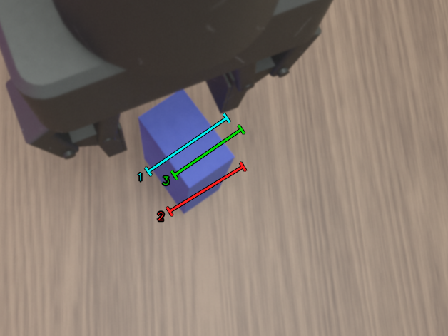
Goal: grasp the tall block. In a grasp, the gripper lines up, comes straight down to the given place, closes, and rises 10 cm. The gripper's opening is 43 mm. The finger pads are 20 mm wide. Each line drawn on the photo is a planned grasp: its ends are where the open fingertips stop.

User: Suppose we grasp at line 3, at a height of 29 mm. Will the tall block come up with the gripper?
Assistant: No.
